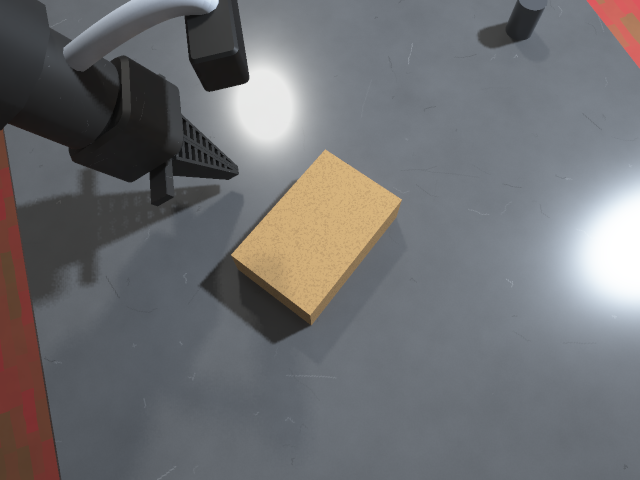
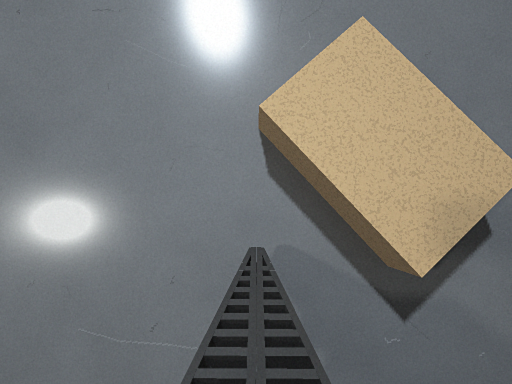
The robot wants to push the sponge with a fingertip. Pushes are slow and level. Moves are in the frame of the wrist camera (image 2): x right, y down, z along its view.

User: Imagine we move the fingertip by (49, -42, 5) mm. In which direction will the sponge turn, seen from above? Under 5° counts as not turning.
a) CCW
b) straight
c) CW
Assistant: b
